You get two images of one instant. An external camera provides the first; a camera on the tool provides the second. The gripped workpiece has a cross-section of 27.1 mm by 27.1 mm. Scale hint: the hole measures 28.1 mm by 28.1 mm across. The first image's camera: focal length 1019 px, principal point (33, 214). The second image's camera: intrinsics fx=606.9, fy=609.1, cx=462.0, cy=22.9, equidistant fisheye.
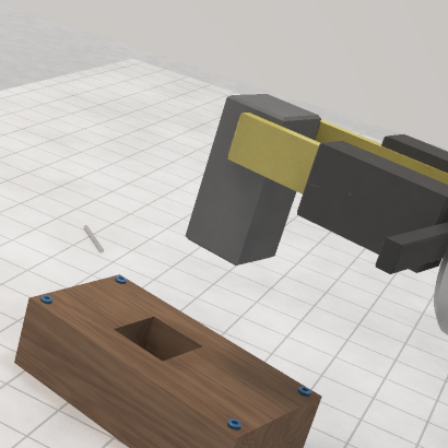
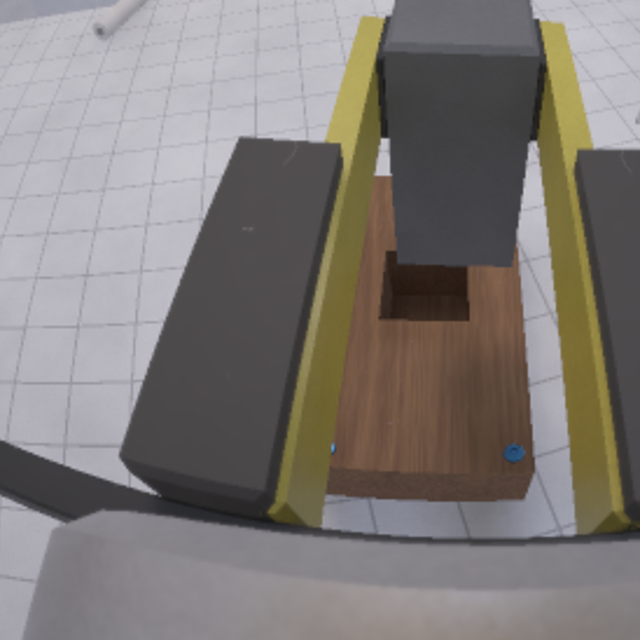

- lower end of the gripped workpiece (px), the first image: (229, 248)
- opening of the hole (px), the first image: (158, 337)
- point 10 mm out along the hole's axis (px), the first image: (163, 317)
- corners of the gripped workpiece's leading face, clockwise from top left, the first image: (188, 239), (223, 232), (270, 257), (235, 265)
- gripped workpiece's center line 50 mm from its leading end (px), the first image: (265, 135)
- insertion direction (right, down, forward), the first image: [-0.20, 0.91, 0.37]
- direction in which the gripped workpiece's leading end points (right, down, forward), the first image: [-0.22, 0.91, 0.36]
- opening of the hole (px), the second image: (425, 284)
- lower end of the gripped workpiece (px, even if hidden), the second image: (456, 225)
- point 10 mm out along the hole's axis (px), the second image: (424, 267)
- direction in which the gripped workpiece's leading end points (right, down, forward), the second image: [-0.03, 0.86, 0.52]
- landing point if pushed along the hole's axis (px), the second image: (456, 323)
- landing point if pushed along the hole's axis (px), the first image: (198, 349)
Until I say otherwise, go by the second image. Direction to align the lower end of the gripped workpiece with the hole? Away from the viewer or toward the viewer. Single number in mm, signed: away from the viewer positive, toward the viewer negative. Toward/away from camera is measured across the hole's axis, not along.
+15.2
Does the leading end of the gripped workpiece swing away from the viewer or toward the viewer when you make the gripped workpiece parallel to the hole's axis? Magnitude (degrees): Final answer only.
0 degrees
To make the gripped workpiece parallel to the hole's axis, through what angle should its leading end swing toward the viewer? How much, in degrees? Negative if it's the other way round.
0
